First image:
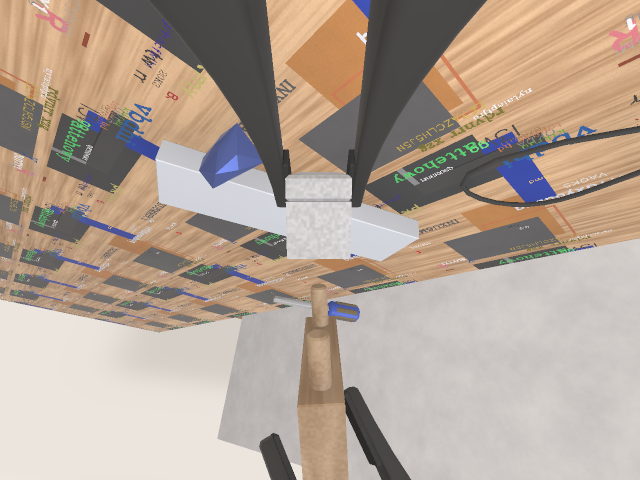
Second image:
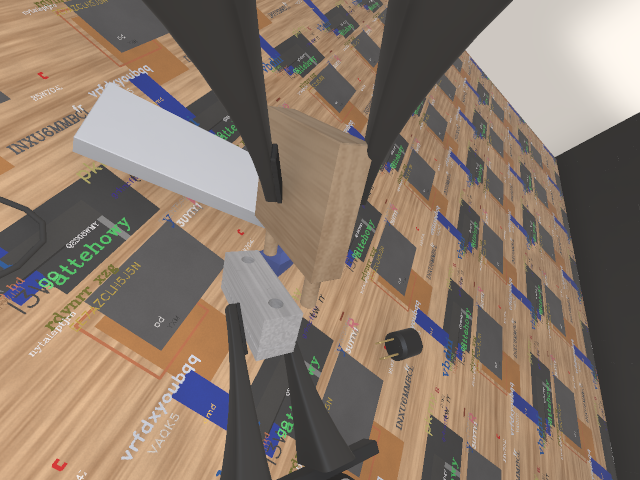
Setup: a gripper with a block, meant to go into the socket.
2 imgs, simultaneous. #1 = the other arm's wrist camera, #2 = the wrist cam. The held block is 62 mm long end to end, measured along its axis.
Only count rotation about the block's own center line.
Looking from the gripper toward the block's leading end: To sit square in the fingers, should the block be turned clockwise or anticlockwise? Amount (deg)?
30.2° clockwise

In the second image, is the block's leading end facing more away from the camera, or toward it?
away

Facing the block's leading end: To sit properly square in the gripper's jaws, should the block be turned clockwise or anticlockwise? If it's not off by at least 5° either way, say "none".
anticlockwise

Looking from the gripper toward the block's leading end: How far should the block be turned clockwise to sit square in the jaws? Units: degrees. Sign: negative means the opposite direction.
+30.2

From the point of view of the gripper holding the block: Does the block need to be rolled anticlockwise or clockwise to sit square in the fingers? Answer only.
clockwise
